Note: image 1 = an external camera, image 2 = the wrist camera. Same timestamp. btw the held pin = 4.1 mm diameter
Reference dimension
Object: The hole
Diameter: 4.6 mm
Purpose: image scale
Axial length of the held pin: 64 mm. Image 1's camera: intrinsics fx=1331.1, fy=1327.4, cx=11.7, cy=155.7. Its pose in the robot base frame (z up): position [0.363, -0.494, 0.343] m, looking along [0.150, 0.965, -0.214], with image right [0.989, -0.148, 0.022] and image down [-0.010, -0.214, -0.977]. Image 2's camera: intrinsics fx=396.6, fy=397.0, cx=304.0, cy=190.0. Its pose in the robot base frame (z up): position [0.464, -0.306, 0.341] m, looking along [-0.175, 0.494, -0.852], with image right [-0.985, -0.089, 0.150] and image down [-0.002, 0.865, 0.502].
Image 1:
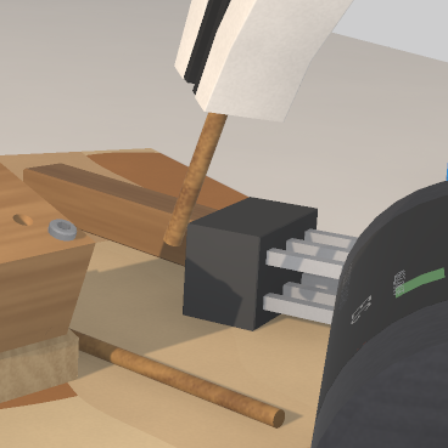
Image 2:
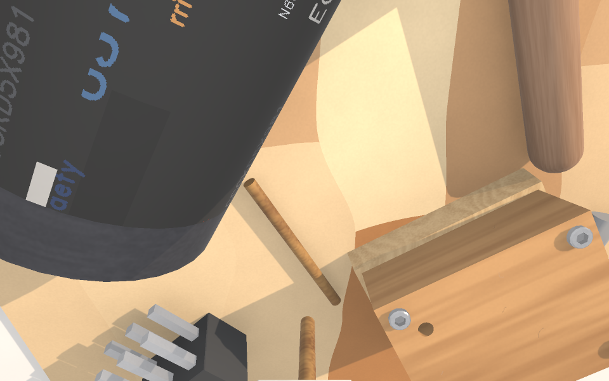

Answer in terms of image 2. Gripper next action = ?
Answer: Shift the held pin 33 mm to the right and 11 mm away from the viewer. Then guide it straight in.
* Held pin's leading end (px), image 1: (172, 241)
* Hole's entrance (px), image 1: (23, 219)
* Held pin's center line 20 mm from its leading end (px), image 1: (199, 165)
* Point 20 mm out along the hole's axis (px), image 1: (45, 140)
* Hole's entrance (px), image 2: (425, 329)
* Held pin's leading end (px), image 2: (307, 322)
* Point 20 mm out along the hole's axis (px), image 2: (449, 376)
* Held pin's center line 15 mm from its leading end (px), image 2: (307, 354)
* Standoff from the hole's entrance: 0 mm
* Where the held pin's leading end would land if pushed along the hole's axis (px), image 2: (307, 322)
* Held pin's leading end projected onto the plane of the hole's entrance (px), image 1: (171, 241)

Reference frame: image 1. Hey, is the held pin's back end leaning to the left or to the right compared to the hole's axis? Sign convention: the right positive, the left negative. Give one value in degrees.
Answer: 0
